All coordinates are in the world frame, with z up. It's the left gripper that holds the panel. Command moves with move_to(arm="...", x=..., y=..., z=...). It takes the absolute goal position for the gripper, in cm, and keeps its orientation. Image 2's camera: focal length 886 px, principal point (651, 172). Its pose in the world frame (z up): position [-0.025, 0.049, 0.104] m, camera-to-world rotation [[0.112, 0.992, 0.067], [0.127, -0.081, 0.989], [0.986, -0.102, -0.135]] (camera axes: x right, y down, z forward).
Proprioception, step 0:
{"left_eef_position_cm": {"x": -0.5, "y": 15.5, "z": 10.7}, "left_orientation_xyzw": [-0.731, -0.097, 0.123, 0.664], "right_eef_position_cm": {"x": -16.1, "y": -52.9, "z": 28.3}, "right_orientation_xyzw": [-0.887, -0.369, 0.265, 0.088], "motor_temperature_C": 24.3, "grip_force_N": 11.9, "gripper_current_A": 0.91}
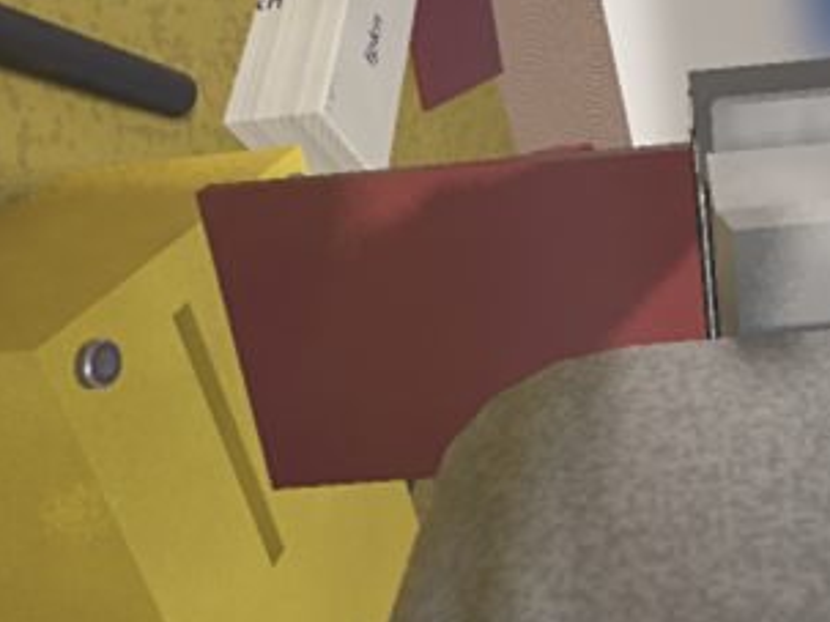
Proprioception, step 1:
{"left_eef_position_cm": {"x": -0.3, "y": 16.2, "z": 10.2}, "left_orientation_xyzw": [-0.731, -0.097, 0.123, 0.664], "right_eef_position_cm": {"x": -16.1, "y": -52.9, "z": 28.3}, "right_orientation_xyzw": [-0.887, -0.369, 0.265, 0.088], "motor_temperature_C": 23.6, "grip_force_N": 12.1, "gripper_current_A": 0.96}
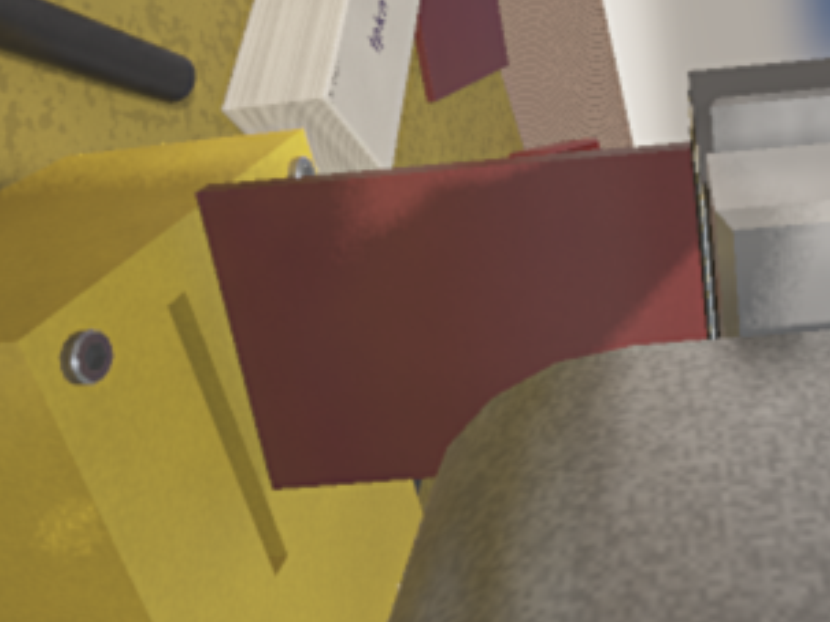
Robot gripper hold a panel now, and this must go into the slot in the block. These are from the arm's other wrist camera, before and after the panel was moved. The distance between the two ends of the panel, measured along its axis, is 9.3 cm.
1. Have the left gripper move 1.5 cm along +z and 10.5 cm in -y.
move_to(arm="left", x=-0.3, y=5.7, z=11.7)
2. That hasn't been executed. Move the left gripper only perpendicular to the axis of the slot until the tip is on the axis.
move_to(arm="left", x=0.9, y=16.1, z=10.2)
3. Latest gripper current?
0.96 A
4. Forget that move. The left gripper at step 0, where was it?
{"x": -0.5, "y": 15.5, "z": 10.7}
